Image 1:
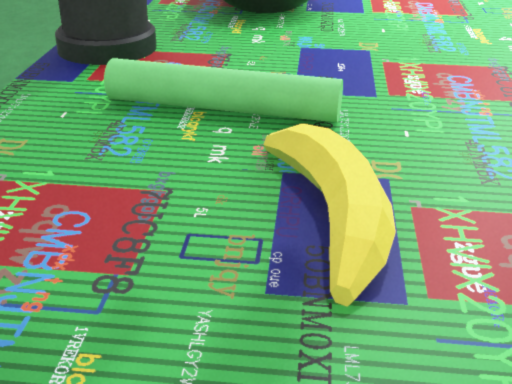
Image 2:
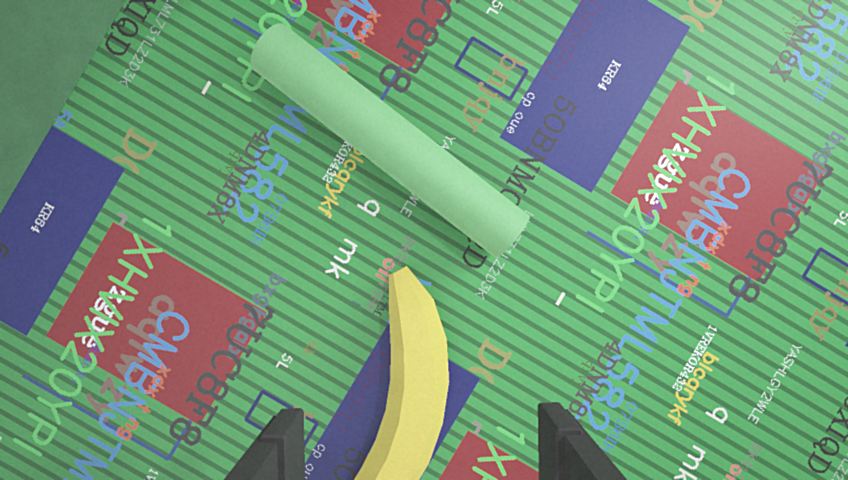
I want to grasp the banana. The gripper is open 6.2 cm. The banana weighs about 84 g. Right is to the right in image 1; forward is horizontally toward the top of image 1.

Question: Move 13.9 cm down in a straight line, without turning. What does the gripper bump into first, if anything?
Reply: Nothing
